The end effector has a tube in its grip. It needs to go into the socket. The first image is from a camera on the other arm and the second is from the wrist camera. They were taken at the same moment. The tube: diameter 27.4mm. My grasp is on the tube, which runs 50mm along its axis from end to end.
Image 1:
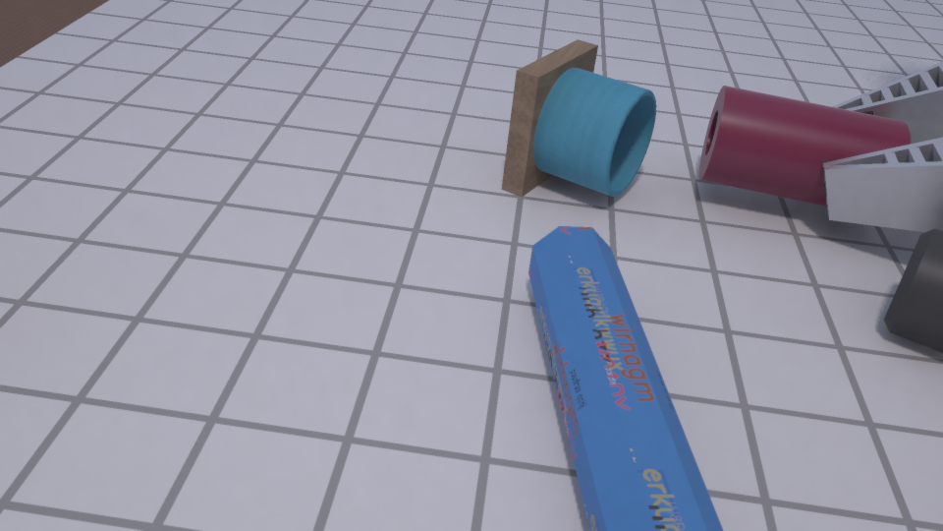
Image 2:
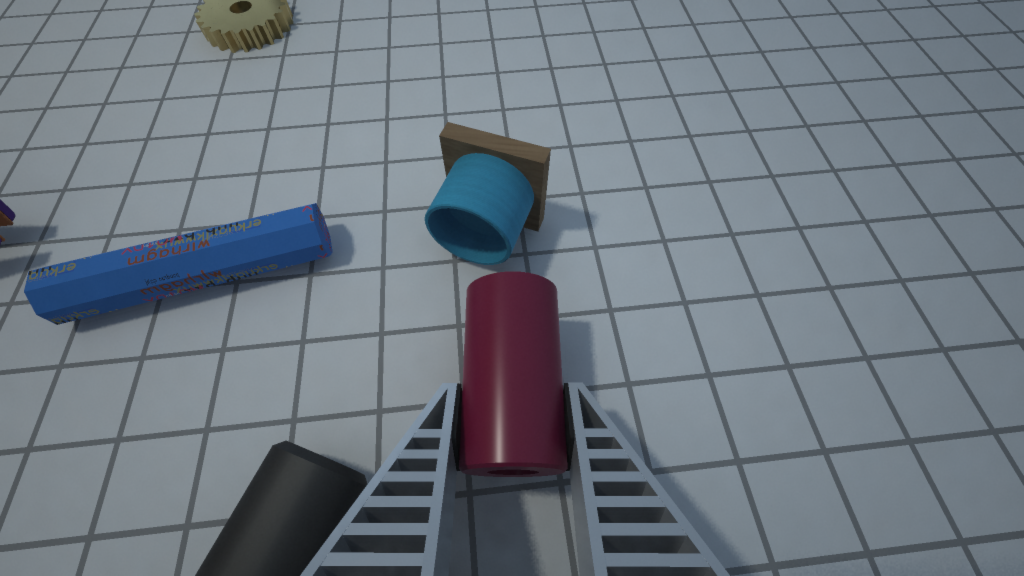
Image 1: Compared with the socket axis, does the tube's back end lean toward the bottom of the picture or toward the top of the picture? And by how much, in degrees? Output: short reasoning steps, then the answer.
Leading end at [711, 133]
30 mm back along its center line: [817, 154]
If it were straight, that would be at [815, 166]
The difference has a component of 12.2 px toward the top of the picture
At about 3.71 px/mm, that's 12.2 / 3.71 = 3.3 mm
Its back end leans asin(3.3 / 30) = 6° that way, so its leading end points toward the bottom of the picture
Final answer: 6° up
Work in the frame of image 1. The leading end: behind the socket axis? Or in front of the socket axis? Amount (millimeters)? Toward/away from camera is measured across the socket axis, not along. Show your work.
Image 1: leading end at [711, 133], socket at [632, 144]
Image 2: leading end at [511, 293], socket at [467, 237]
Let g be the gap along the axis, d the offset away from image 1's camera, and s the offset downward in image 1
s ≈ -9.7 mm
In image 1 it looks 20.0 mm out along the axis: 0.95 g + 0.3 d + 0.01 s = 20.0
In image 2 it looks 19.5 mm across the axis (right is positive): 1.0 d - 0.08 s = 19.5
Solving: g = 15.2 mm, d = 18.7 mm
Final answer: 18.7 mm behind
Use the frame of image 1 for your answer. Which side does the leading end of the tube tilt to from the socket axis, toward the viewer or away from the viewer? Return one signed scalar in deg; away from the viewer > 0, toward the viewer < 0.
-20
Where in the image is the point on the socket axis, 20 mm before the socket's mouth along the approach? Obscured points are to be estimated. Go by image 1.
[700, 167]
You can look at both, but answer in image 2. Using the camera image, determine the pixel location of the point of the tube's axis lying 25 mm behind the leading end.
[512, 374]
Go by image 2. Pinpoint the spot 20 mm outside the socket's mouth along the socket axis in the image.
[441, 287]
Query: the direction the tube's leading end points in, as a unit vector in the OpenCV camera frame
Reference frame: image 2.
[0.00, -0.89, 0.46]
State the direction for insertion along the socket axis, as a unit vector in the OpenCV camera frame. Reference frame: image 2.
[0.35, -0.82, 0.46]
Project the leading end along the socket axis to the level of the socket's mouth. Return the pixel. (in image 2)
[528, 253]
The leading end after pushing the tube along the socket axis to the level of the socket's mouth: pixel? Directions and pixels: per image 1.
[662, 117]
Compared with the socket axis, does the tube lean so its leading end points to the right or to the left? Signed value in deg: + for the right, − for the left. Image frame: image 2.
-20
